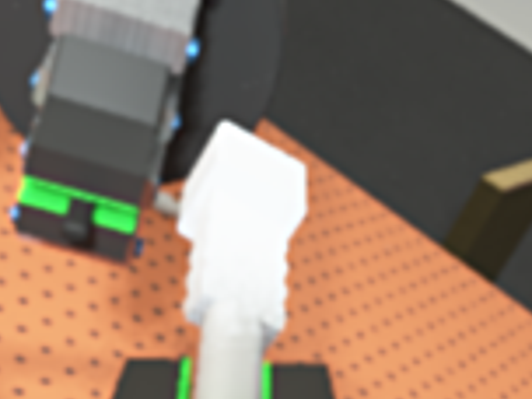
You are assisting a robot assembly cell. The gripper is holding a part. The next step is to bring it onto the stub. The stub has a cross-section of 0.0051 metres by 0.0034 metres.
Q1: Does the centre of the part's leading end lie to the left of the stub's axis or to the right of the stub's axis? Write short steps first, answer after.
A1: Leading end at [244, 178], stub at [73, 234]
Gap along the axis ≈ 3.0 mm
Pushed straight on, it lands at [244, 170]
Its miss has a component of 156.3 px right
Scale that way ≈ 5.86 px/mm
Offset = 156.3 / 5.86 = 26.7 mm
Final answer: right
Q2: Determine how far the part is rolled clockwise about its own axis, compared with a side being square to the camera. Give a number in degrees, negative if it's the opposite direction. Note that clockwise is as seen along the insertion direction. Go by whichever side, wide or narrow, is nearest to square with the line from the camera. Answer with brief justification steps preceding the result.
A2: Across its leading end, its midline runs from [202, 155] to [284, 200]
Square to the camera, that would run from [196, 174] to [291, 182]
So it's rolled about 26° clockwise
Final answer: 26
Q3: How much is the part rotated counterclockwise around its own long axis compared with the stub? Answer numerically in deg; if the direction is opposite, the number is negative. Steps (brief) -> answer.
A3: Across its leading end, its midline runs from [202, 155] to [284, 200]
Matched to the stub, that would run from [198, 164] to [289, 191]
So it's rolled about 13° clockwise
Final answer: -13
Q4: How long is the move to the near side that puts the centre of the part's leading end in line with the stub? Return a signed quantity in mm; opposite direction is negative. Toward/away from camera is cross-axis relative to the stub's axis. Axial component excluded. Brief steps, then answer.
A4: Leading end at [244, 178], stub at [73, 234]
Gap along the axis ≈ 3.0 mm
Pushed straight on, it lands at [244, 170]
Its miss has a component of 100.9 px to the near side
Scale that way ≈ 5.22 px/mm
Offset = 100.9 / 5.22 = 19.3 mm
Final answer: -19.3
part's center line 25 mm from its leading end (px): [238, 258]
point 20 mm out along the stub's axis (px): [54, 297]
